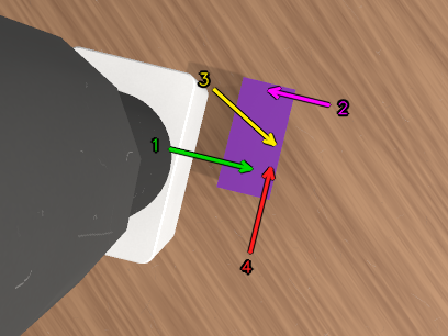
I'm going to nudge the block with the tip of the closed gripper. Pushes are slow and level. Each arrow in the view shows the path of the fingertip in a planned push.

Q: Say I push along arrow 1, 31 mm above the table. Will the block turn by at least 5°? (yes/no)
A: yes
